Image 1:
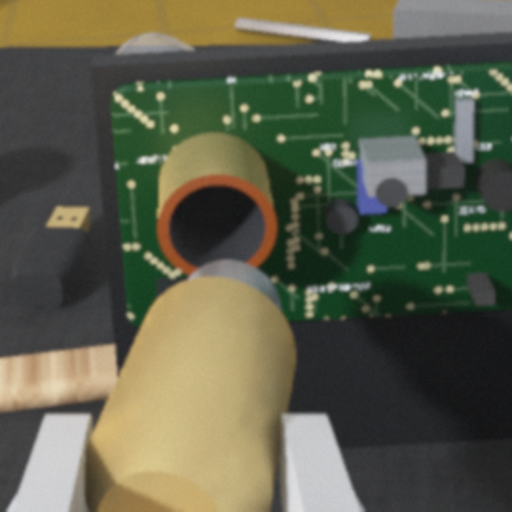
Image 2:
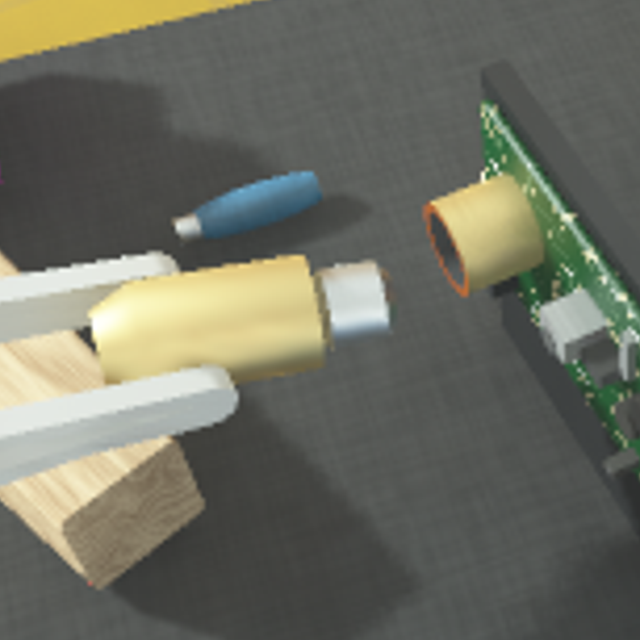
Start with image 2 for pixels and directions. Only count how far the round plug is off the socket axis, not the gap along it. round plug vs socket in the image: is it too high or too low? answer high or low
low
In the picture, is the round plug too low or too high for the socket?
It's too low in the picture.
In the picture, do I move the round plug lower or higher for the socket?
Move it higher in the picture.
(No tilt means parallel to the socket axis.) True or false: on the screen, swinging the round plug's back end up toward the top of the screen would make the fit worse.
True
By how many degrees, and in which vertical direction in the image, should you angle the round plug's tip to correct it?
13° up
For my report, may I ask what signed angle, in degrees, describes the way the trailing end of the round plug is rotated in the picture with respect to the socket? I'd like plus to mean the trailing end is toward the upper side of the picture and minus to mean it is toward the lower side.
+13°
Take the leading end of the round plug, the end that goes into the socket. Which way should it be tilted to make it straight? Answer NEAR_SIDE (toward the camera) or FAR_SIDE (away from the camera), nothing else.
FAR_SIDE
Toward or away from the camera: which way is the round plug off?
Away from the camera
